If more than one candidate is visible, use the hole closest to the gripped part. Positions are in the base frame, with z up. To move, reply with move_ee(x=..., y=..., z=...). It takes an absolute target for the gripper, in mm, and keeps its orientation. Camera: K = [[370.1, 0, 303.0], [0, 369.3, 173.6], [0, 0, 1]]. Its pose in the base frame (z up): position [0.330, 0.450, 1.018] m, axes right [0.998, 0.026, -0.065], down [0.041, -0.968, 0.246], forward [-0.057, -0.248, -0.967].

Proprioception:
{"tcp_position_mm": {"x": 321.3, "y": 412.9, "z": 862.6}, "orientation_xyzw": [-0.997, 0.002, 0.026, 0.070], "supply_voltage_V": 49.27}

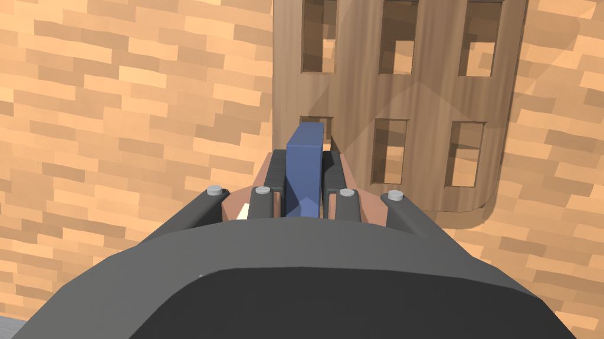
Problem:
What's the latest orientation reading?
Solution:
[-0.997, 0.002, 0.026, 0.070]
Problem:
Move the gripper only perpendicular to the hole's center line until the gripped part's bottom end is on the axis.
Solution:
move_ee(x=323.2, y=411.7, z=862.6)
